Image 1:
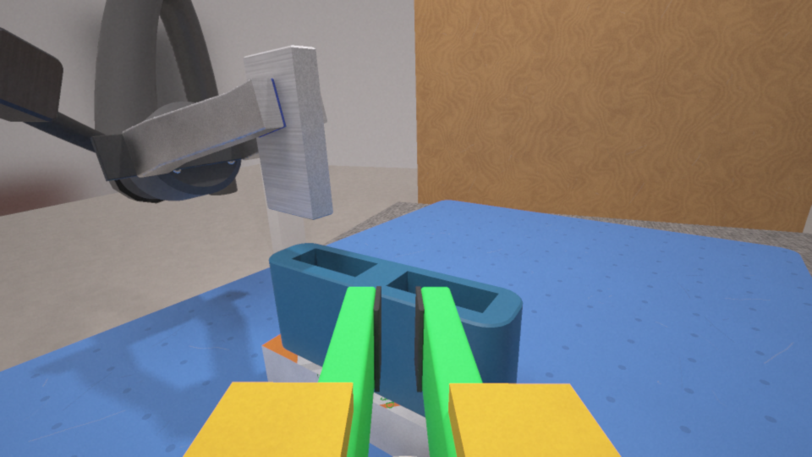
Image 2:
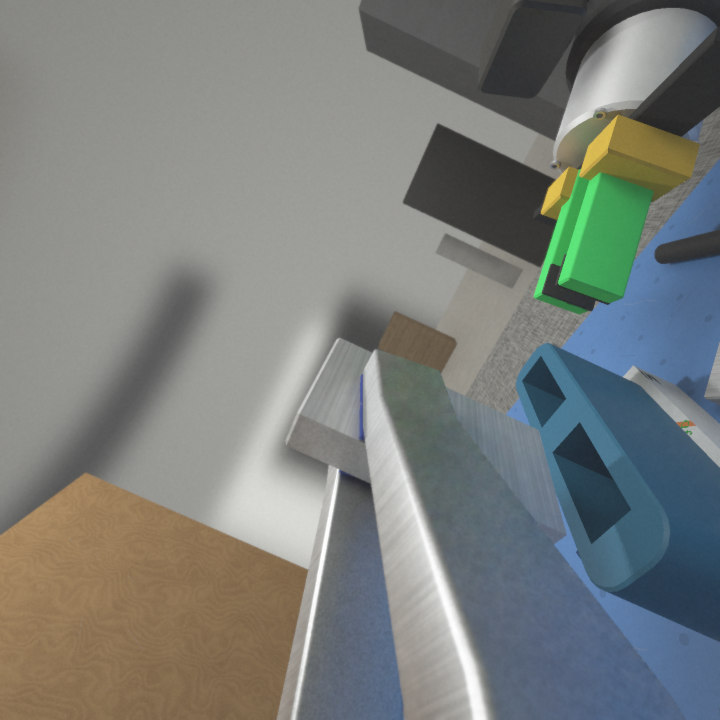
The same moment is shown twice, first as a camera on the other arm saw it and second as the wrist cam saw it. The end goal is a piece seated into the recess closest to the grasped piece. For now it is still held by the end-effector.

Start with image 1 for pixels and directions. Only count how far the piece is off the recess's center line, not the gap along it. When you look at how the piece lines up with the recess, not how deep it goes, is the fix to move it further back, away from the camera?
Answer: No

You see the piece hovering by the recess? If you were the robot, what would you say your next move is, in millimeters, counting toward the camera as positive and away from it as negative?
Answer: +13.2 mm

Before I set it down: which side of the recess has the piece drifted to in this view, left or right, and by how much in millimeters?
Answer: Left, 13.4 millimeters
